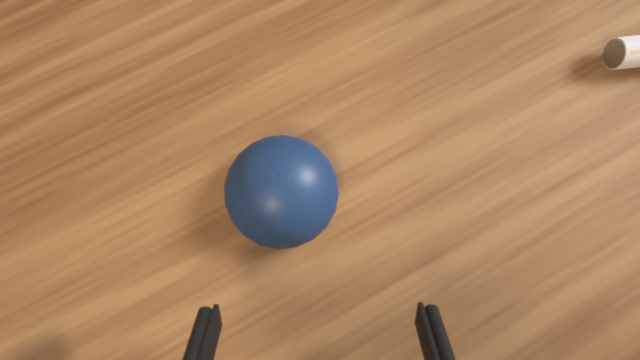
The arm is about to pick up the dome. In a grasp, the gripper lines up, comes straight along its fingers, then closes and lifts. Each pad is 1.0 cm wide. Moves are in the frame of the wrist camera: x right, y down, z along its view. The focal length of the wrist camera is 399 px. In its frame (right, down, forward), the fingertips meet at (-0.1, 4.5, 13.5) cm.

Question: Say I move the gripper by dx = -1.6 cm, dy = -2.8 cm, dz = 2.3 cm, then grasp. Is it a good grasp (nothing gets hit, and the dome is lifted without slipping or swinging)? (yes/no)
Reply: no

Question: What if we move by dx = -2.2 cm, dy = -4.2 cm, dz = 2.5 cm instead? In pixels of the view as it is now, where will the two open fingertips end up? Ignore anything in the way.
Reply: (180, 188) and (345, 187)
